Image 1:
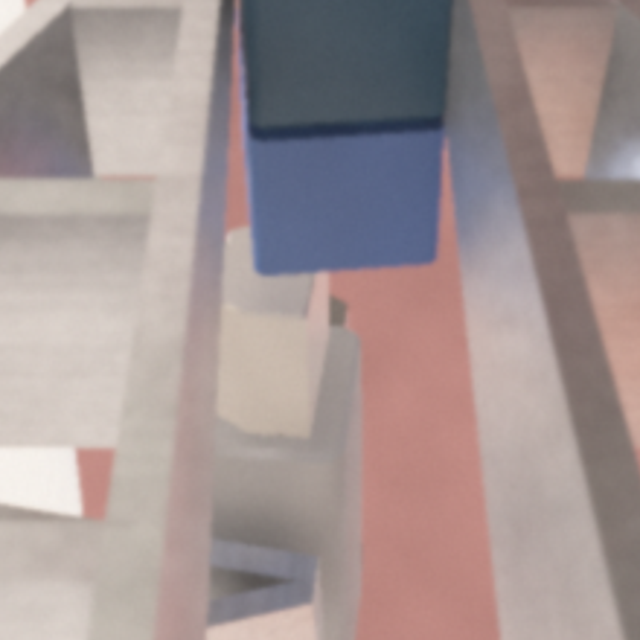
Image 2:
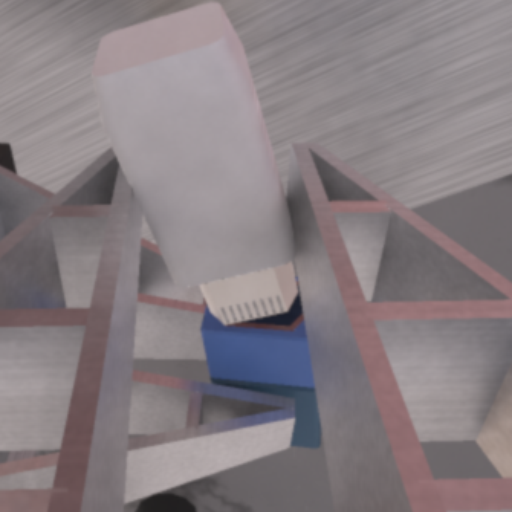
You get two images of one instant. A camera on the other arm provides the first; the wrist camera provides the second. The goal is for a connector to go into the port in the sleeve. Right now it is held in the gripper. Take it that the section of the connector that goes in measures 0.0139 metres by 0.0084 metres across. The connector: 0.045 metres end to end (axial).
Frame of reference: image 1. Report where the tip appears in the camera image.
(267,263)
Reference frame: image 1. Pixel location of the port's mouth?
(332,189)
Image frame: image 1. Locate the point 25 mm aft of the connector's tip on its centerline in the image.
(276,501)
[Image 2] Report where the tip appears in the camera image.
(253,298)
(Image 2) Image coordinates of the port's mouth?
(262,303)
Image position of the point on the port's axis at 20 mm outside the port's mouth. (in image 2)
(254,214)
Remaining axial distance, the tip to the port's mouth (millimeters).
7.2 mm
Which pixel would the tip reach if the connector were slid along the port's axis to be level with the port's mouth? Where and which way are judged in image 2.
(257,328)
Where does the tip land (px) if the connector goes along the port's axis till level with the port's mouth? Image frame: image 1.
(265,196)
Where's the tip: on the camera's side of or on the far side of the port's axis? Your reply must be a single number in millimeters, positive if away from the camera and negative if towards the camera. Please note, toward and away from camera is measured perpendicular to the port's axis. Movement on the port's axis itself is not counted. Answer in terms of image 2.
-5.3
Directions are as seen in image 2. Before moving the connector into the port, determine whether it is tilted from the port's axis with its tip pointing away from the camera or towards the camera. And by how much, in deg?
Towards, 2°
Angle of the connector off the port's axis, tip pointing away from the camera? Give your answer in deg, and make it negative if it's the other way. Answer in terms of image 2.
-2
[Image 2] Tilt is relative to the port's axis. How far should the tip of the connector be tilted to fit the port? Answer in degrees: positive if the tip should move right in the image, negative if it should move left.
-10°
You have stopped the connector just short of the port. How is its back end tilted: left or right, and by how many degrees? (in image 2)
Left, 10°
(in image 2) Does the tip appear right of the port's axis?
No
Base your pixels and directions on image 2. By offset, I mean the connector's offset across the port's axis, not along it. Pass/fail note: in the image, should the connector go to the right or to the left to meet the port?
To the right
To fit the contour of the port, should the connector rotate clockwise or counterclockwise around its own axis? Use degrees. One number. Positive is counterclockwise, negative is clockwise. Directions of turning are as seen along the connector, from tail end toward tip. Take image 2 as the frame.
-13
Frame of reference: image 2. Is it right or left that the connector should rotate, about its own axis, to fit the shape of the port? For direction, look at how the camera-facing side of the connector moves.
Left
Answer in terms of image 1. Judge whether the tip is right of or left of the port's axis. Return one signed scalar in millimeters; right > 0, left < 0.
-5.4
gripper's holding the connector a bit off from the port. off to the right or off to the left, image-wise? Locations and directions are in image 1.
to the left
